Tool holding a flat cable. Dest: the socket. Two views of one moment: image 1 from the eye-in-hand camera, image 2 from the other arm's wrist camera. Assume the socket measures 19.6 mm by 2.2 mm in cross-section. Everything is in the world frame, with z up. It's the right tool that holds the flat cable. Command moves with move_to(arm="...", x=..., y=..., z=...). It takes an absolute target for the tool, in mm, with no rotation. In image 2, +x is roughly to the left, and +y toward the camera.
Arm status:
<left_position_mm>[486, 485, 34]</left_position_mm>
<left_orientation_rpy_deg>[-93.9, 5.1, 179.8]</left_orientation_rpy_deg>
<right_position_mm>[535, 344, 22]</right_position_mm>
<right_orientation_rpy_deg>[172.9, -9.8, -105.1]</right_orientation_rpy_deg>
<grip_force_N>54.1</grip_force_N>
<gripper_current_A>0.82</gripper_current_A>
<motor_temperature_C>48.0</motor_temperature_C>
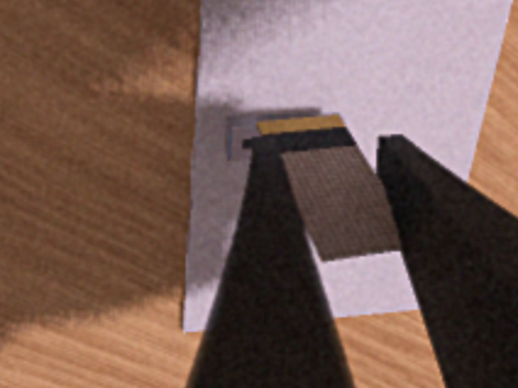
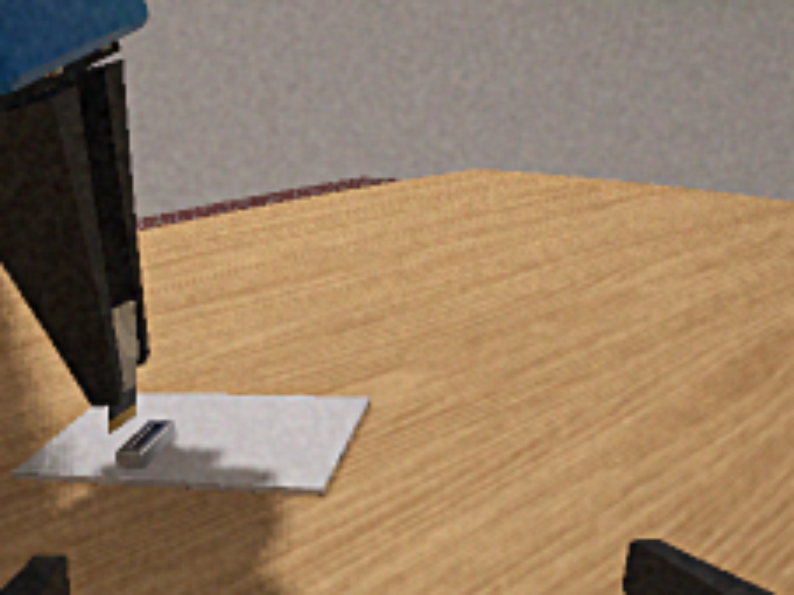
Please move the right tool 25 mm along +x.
move_to(arm="right", x=560, y=344, z=22)
